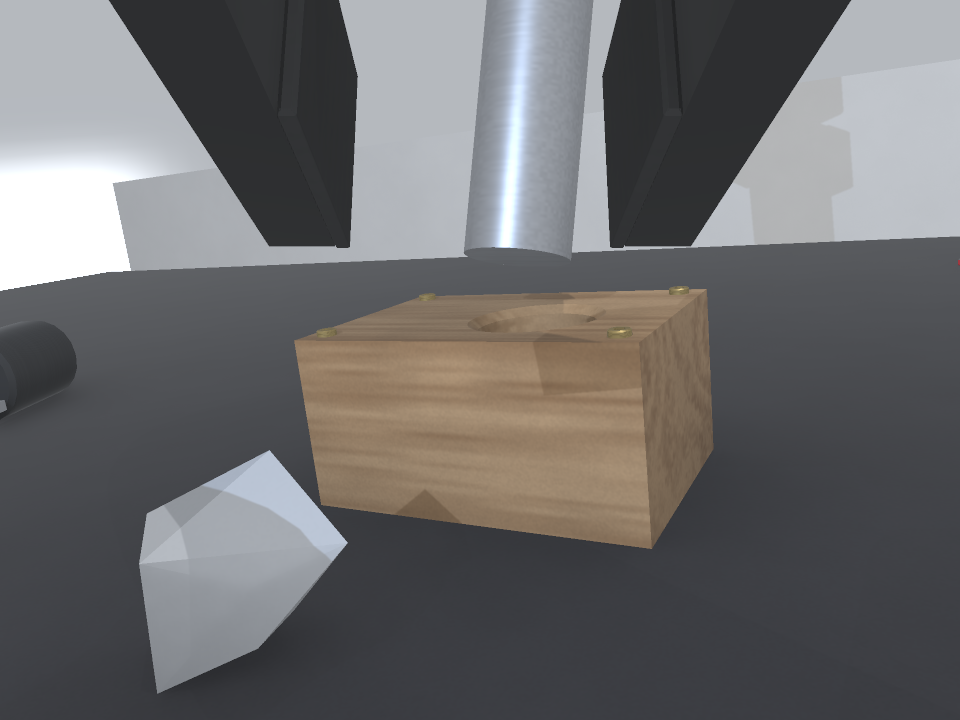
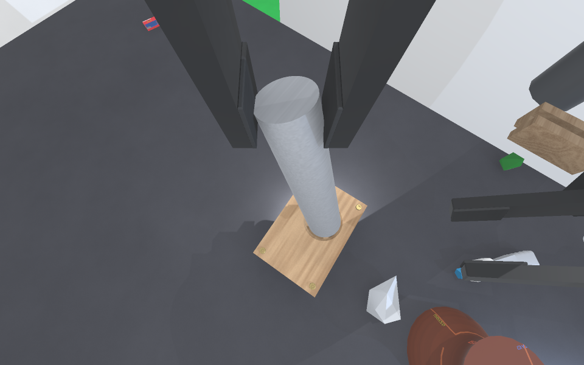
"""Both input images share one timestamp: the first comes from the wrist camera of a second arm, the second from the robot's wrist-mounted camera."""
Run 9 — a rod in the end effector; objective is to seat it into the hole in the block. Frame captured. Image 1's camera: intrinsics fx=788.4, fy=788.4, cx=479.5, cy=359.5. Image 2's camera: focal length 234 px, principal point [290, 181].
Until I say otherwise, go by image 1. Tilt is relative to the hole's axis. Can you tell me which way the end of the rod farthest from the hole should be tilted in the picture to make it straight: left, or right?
Left
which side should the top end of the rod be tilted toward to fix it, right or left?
left
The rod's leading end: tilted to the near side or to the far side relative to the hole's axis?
near side
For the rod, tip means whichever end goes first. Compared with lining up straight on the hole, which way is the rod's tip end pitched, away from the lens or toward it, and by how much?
Toward the lens, 16°
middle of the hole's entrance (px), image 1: [536, 317]
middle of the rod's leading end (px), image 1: [517, 257]
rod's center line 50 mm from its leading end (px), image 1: [536, 42]
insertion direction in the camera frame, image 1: [0.11, 0.97, 0.23]
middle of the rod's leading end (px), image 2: [324, 221]
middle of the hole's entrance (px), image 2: [322, 220]
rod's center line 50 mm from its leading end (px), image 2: [314, 189]
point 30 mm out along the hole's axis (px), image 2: [328, 213]
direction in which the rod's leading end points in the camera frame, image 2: [0.24, 0.52, 0.82]
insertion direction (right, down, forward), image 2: [0.00, 0.33, 0.94]
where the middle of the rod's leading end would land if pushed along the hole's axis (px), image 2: [322, 224]
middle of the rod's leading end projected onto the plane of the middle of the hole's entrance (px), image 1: [522, 318]
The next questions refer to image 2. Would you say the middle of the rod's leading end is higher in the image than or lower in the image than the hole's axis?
lower
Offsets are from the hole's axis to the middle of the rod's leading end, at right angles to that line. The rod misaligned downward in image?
Yes
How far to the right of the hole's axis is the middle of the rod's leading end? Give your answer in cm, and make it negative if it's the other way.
-0.09
